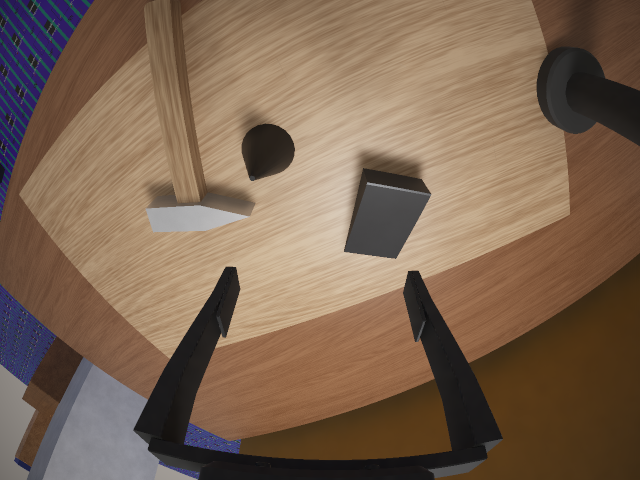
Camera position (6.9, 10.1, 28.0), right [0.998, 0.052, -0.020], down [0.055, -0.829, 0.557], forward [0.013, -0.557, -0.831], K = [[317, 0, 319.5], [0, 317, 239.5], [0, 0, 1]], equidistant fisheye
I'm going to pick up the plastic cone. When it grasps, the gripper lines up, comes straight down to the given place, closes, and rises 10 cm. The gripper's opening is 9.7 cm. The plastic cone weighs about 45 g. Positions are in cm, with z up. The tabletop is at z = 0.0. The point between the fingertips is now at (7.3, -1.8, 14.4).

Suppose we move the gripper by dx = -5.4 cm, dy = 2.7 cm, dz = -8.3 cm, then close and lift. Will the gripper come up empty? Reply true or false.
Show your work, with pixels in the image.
Open fingertips: (195, 177) and (318, 176)
Their height above the table: 6.2 cm
Way in: clear.
The fingers overlap it by 0.7 cm from their tips.
Width at the pads: 0.8 cm
Once gripped, the pads press on it about 20° from head-on.
Weight: about 45 g
Center of mass: (264, 156), 0.0 cm horizontally from the middle of where it's gripped
The pads can hold that.
Answer: false

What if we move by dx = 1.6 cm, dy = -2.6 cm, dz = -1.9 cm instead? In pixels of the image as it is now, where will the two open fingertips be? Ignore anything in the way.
(272, 290) and (414, 292)

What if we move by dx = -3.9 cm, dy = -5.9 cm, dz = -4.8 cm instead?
(213, 290) and (330, 295)

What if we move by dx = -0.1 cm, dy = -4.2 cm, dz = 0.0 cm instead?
(244, 324) and (389, 328)

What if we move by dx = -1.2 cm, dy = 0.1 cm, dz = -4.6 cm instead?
(236, 232) and (375, 235)
